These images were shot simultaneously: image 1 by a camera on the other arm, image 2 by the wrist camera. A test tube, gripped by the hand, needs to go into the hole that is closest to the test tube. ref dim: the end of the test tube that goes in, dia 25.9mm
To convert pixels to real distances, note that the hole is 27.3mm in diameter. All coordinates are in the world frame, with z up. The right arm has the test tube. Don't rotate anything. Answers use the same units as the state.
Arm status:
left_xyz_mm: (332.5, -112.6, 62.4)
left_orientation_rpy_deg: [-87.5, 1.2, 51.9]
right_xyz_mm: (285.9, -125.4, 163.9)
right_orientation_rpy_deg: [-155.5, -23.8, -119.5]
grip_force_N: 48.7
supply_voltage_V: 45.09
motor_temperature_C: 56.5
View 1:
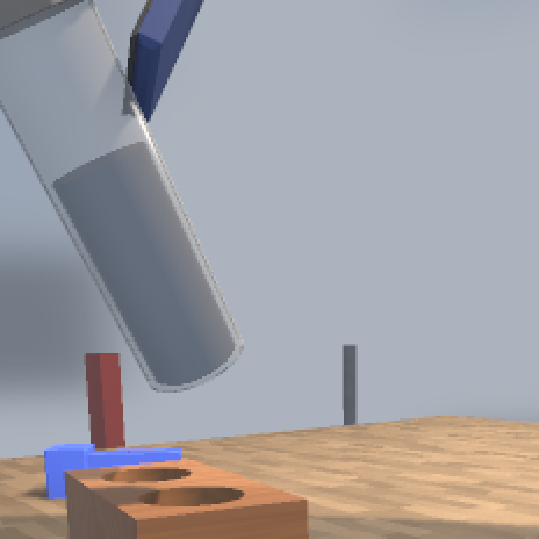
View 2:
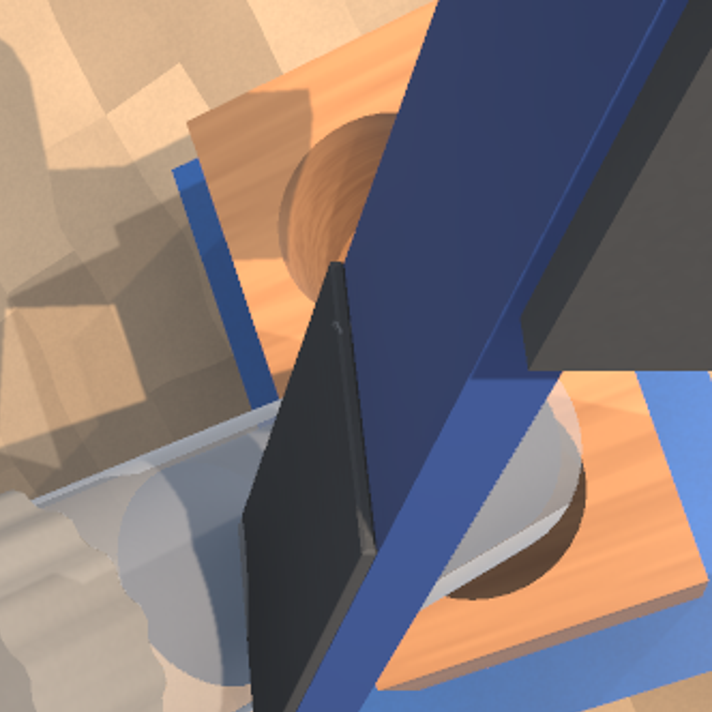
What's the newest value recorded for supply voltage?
45.09 V

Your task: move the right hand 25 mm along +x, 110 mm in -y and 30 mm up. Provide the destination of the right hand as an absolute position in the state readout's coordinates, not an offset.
(310.9, -235.4, 193.9)
